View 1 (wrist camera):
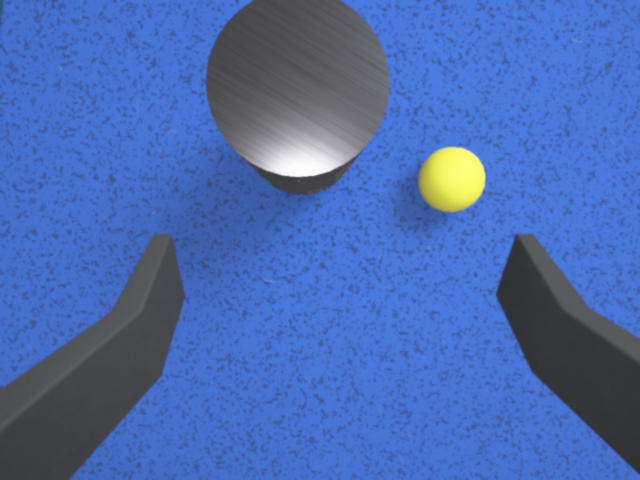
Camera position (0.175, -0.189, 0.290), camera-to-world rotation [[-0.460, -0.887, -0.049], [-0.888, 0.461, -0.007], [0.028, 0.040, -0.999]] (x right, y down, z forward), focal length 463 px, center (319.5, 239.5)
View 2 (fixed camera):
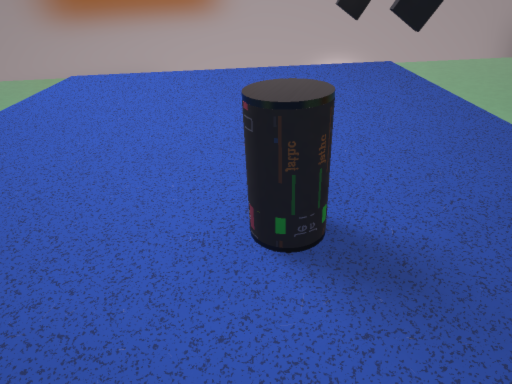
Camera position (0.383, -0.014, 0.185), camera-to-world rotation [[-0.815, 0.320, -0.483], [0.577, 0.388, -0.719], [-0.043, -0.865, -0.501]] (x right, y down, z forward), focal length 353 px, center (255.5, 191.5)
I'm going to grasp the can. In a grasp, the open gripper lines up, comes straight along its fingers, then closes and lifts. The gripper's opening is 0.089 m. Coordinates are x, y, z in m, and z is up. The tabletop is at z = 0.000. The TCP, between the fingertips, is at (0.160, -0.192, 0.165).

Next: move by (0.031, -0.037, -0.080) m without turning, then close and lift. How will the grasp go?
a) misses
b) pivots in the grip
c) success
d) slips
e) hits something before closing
e
